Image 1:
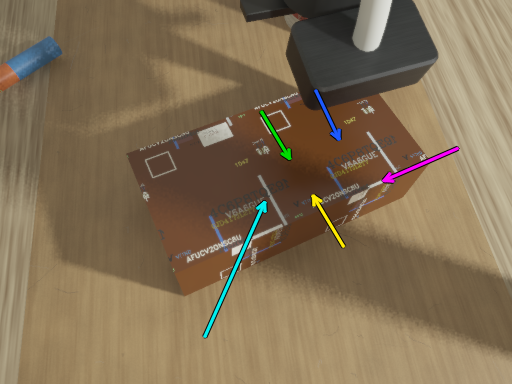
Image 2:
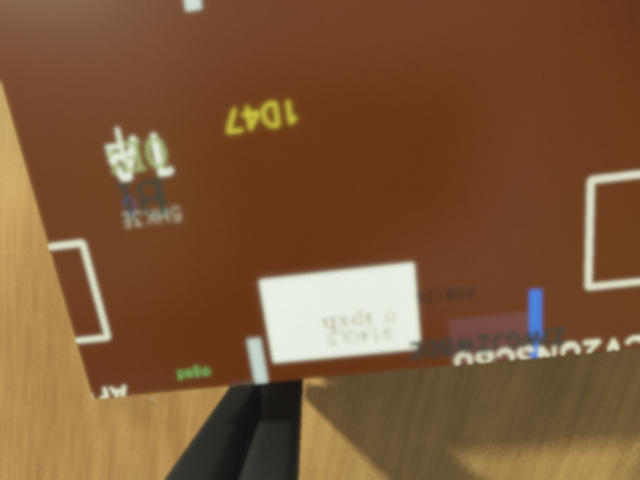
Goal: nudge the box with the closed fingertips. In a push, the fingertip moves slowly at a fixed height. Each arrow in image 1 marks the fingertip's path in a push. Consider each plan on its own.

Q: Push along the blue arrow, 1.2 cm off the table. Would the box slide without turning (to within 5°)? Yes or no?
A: No

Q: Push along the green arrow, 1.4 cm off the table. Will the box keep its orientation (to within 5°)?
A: No.

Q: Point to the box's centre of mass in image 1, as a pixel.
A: (277, 177)

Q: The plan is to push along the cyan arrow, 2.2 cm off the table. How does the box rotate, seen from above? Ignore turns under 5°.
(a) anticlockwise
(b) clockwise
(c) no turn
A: b

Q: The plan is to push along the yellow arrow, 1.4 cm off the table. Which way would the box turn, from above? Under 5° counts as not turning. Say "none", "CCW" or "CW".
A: CCW
